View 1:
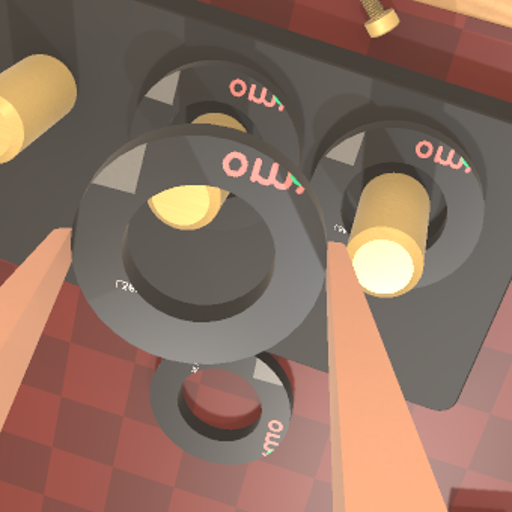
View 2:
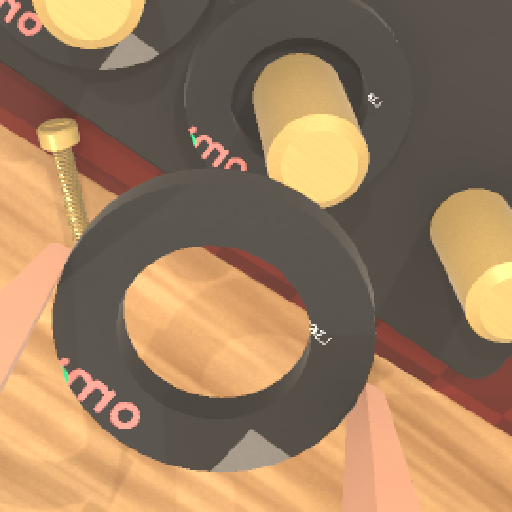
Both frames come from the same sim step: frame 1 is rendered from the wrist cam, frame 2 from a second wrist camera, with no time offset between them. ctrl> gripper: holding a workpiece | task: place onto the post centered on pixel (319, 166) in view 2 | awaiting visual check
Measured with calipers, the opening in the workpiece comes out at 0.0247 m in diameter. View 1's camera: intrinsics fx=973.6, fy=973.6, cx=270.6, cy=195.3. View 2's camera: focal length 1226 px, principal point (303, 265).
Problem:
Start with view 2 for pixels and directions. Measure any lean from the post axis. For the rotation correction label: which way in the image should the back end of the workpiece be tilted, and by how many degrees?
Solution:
Right, 7°
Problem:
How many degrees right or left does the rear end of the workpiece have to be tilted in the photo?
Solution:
7° right.
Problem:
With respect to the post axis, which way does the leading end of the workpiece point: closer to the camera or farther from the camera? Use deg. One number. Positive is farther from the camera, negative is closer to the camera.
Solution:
6
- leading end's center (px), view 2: (217, 315)
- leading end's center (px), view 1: (202, 240)
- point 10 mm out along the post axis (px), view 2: (327, 193)
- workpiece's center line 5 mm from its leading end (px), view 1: (199, 253)
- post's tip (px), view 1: (180, 198)
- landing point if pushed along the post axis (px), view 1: (251, 156)
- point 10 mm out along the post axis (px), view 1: (166, 217)
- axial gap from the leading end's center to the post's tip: 0.0393 m
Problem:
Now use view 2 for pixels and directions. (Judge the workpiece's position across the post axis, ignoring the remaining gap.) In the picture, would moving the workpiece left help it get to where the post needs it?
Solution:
No
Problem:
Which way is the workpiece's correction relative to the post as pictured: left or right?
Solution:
Right
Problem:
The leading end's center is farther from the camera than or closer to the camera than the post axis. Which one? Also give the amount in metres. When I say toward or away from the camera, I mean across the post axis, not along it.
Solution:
0.0002 m farther
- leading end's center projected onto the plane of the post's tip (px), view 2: (205, 190)
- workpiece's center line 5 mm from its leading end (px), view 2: (214, 332)
